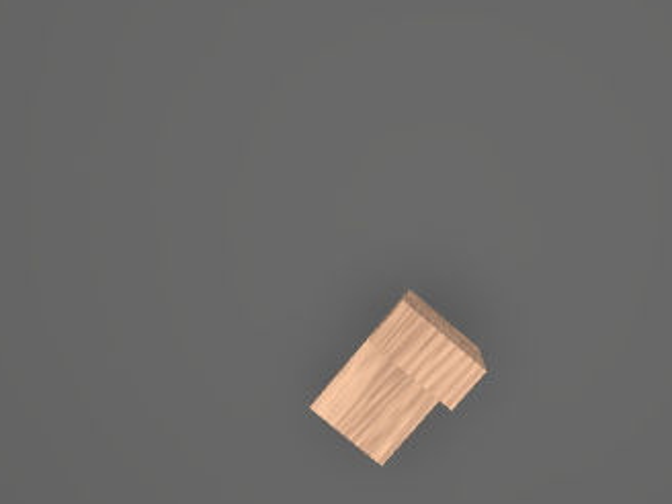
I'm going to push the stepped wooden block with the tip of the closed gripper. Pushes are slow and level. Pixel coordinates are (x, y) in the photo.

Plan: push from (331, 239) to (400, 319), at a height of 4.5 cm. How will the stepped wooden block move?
It slides, and turns clockwise by about 15° (seen from above).
